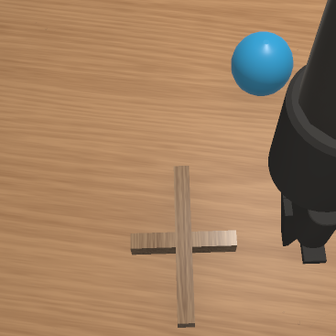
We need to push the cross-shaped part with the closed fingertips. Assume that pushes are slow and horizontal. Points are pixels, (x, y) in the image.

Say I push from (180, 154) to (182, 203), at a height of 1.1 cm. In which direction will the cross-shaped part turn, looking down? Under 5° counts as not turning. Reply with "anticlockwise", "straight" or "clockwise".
straight
